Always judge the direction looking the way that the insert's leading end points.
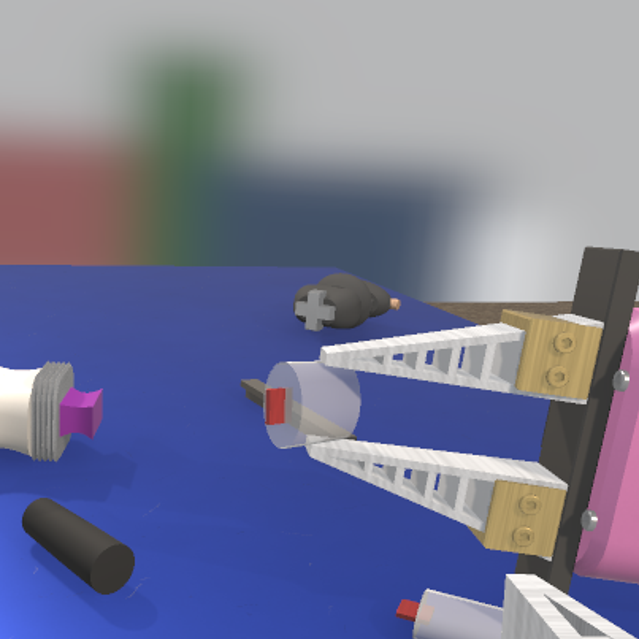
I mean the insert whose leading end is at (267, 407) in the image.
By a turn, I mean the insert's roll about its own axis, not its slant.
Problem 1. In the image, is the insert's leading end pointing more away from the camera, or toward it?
toward
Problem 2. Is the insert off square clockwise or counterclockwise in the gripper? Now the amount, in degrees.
clockwise, 10°
